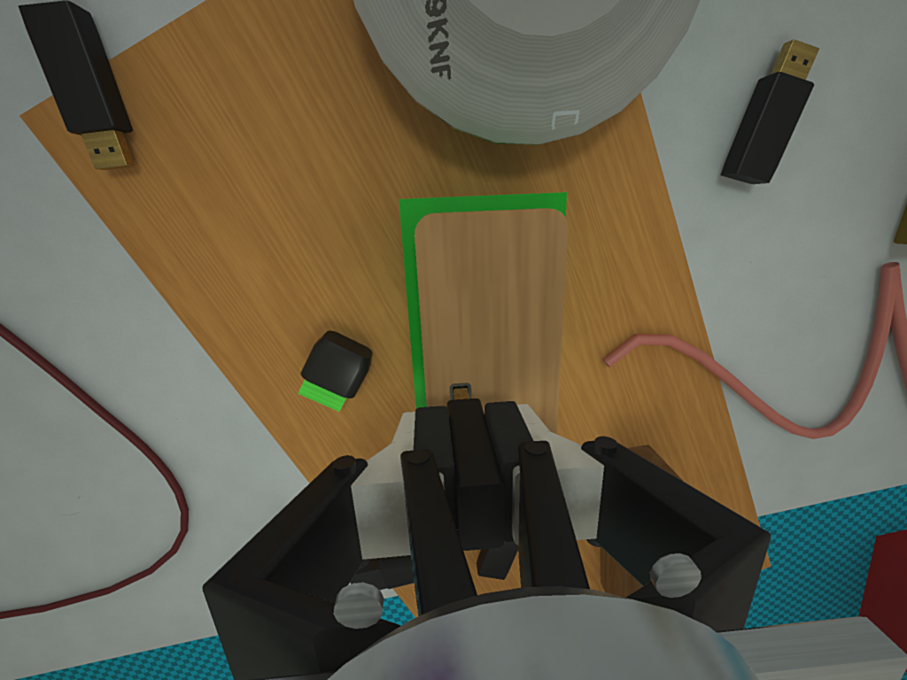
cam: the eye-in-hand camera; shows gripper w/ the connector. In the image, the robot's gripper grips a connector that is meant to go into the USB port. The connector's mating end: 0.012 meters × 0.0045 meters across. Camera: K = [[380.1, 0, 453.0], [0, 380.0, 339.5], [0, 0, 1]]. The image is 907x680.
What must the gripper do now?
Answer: It's lined up and straight, so push it straight in.
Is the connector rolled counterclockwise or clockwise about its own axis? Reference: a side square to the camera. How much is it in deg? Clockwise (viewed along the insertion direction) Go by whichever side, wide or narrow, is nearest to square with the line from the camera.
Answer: Clockwise, 7°
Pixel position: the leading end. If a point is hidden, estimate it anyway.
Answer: (460, 404)
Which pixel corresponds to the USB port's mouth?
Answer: (461, 403)
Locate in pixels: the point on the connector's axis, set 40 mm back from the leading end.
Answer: (476, 489)
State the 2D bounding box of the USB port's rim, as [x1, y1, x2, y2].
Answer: [452, 385, 469, 420]
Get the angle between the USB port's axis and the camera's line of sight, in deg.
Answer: 29°
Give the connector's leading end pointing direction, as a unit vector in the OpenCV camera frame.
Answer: [-0.07, -0.32, 0.94]
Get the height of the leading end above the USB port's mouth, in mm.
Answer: 1.5 mm
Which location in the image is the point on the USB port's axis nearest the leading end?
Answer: (461, 405)
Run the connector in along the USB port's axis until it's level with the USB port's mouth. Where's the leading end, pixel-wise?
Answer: (460, 402)
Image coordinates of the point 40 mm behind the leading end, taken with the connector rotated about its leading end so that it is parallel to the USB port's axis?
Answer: (476, 489)
